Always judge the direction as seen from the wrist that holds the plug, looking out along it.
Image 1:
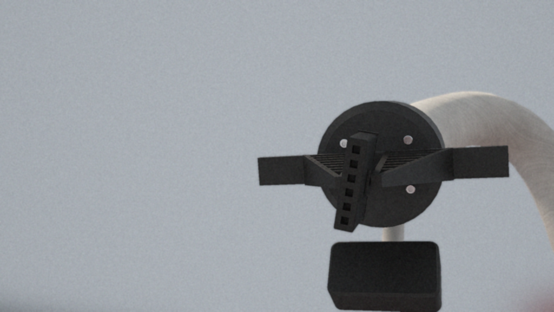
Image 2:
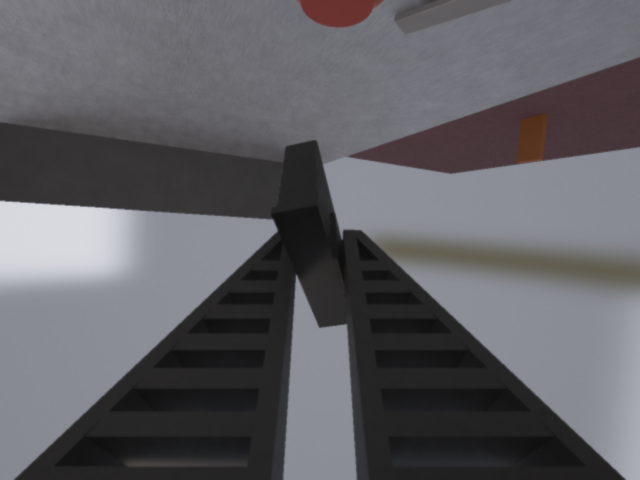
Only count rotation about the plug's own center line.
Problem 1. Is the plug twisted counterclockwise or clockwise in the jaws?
counterclockwise

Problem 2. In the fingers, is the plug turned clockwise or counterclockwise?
counterclockwise

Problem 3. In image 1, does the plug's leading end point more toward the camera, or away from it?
toward
